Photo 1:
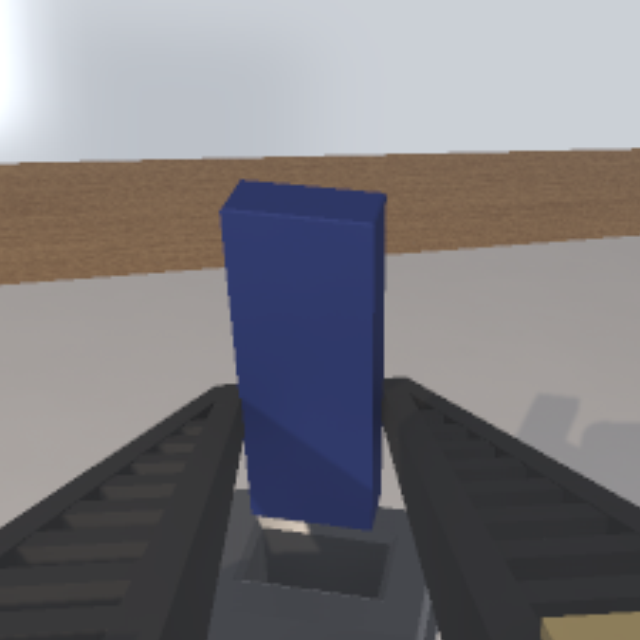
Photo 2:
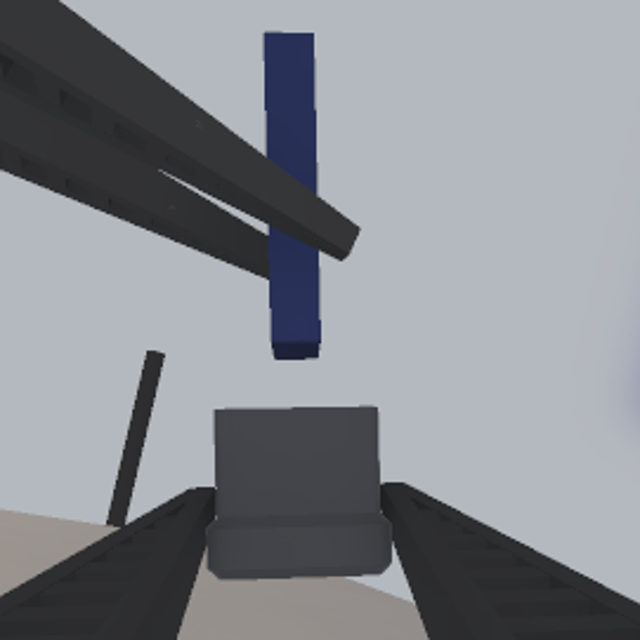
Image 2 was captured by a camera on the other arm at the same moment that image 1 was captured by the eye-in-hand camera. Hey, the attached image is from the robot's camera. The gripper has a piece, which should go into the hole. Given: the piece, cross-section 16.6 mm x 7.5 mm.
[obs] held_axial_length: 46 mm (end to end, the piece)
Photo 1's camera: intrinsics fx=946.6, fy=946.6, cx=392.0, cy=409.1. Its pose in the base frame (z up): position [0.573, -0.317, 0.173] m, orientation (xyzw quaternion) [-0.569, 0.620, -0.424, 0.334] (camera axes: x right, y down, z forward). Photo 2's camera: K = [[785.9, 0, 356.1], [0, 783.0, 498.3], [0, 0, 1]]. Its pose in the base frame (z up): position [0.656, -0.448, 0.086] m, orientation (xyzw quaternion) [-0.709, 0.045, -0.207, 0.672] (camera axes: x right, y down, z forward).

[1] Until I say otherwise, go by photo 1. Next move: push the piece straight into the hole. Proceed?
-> Yes. It's lined up and straight, so push it straight in.
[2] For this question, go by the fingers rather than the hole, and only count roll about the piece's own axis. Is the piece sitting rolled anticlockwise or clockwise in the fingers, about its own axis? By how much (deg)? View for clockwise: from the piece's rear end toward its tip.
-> Clockwise, 14.8°
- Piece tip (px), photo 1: (317, 504)
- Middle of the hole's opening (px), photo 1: (317, 556)
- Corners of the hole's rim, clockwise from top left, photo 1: (261, 522), (390, 539), (377, 594), (241, 574)
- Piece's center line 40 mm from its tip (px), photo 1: (306, 249)
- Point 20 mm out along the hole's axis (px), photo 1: (312, 454)
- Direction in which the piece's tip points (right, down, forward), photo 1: [-0.02, 0.78, 0.63]
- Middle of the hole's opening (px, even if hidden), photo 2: (296, 417)
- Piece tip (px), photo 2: (296, 351)
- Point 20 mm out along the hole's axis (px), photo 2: (293, 292)
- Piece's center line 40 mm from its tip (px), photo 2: (290, 99)
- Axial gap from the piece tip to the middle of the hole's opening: 10.5 mm
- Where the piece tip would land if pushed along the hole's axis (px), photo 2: (297, 417)
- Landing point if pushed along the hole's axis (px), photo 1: (319, 556)
